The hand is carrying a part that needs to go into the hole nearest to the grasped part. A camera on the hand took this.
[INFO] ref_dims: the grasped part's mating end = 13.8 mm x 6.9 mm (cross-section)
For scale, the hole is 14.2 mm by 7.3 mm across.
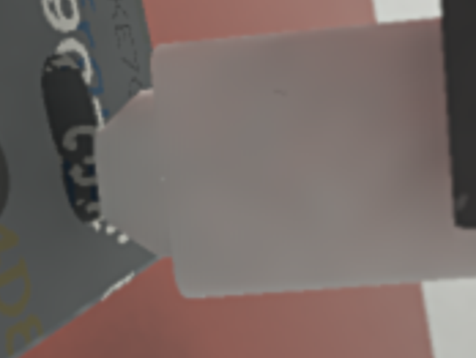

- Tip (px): (112, 177)
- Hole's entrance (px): (79, 138)
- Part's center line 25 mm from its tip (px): (409, 152)
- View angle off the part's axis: 57°
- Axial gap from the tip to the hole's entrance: 3 mm
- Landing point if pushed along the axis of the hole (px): (81, 181)
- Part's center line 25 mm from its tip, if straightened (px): (416, 146)
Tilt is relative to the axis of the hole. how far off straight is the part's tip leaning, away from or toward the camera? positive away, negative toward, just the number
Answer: +7°
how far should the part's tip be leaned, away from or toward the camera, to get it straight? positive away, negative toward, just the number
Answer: -7°
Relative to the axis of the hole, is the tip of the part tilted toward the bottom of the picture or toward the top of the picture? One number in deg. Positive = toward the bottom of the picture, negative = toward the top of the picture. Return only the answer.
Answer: -1
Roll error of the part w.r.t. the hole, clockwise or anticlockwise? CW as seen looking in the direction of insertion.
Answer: Clockwise
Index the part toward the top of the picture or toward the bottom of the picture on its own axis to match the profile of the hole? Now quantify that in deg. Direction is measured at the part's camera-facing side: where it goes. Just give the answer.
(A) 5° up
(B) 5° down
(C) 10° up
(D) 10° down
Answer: D
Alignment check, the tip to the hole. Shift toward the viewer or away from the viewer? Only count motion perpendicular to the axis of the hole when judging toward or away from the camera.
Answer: Away
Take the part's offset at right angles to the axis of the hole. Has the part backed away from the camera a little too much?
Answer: No
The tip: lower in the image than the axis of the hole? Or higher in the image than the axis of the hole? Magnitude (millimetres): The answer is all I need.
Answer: Lower, 3 mm
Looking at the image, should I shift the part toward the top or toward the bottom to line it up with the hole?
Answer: Shift it toward the top of the image.
